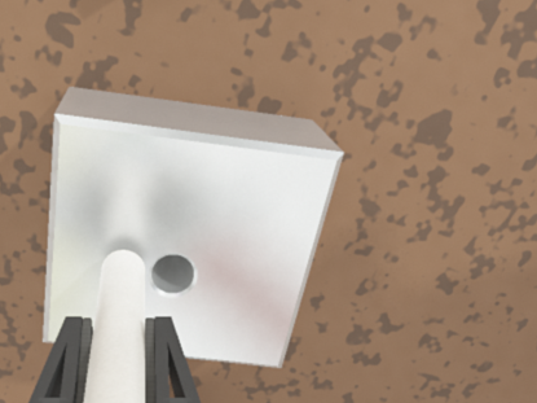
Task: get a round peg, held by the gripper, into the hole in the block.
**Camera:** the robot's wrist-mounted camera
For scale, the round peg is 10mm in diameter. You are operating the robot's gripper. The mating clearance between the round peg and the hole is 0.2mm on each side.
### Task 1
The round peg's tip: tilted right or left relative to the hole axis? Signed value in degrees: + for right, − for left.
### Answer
0
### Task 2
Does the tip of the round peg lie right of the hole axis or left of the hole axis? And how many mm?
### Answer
Left, 12 mm
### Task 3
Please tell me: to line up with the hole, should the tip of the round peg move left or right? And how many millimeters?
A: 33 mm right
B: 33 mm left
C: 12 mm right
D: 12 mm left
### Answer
C
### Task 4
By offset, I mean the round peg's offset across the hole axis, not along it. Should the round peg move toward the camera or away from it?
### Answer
away
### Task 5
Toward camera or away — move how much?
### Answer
4 mm away from the camera.
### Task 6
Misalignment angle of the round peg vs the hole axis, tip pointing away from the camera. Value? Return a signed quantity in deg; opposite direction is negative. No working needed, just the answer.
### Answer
0
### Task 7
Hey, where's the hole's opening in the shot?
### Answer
[172, 275]
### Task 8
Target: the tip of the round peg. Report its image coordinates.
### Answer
[123, 270]
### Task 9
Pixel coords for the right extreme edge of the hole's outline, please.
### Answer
[194, 275]
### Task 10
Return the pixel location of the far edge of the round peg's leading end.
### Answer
[124, 289]
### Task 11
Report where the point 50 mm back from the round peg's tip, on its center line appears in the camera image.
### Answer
[114, 397]
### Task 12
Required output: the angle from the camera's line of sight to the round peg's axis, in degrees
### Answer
25°
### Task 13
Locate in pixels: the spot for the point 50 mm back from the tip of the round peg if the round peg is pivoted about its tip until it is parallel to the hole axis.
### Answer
[114, 397]
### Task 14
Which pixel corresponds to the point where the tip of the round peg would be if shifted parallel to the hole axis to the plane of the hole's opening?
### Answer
[123, 262]
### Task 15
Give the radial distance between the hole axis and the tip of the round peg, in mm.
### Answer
12 mm
